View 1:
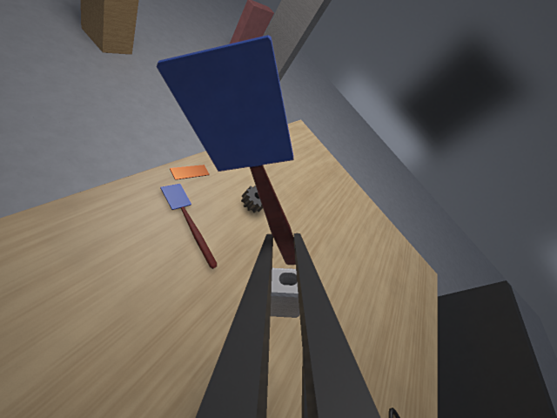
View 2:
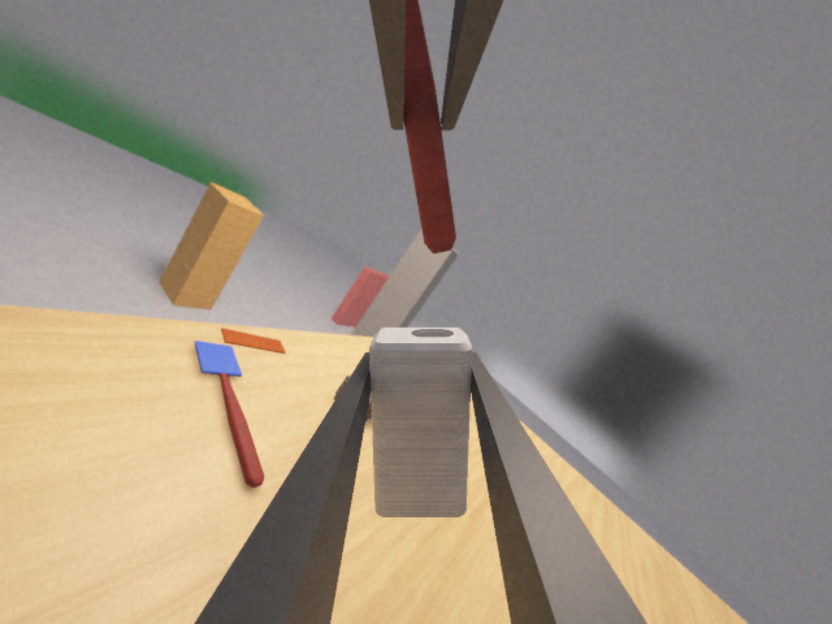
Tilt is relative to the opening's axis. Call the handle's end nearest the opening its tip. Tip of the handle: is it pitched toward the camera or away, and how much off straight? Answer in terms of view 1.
Away, 5°
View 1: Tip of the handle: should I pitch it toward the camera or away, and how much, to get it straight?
Toward, 5°
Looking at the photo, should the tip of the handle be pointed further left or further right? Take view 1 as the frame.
It should be pointed further left.
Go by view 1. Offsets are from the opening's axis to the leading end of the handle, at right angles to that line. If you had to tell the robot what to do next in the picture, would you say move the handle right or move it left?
I'd say move it left.
